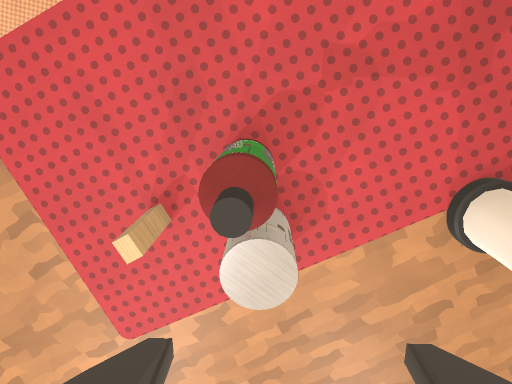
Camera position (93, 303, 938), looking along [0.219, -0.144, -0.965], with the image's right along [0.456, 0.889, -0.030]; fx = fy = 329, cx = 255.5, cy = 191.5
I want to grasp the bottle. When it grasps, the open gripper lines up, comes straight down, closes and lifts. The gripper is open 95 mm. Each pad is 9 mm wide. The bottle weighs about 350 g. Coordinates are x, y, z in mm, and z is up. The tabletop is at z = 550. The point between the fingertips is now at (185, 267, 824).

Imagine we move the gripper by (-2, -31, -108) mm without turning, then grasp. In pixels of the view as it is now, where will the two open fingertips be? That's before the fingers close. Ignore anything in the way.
(175, 256) and (303, 258)

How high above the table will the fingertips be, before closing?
165 mm

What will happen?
The fingers miss it, and close on air.
